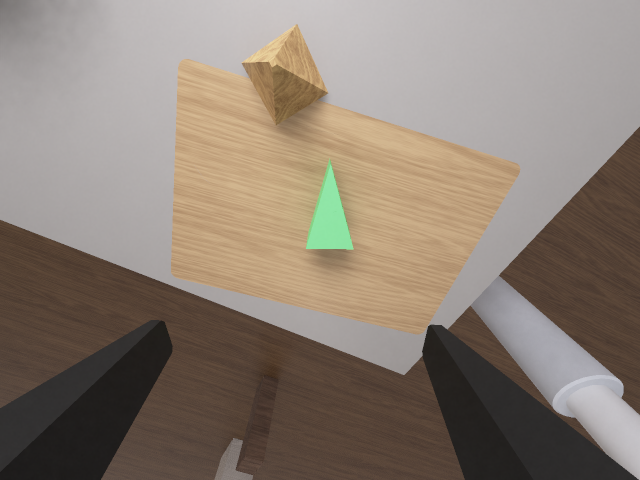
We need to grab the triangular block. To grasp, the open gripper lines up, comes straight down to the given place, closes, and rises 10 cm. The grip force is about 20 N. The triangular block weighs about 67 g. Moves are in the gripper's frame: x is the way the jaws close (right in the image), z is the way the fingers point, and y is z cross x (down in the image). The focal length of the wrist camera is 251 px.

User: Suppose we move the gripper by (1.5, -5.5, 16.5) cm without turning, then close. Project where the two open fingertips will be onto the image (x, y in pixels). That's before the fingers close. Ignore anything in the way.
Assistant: (277, 144) and (385, 144)

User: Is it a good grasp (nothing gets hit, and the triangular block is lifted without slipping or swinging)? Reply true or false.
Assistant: false

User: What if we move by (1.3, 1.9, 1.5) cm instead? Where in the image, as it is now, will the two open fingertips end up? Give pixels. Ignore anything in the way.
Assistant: (227, 340) and (435, 344)

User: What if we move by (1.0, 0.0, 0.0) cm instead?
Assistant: (195, 334) and (452, 339)

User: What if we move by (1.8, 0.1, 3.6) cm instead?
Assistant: (245, 283) and (434, 285)
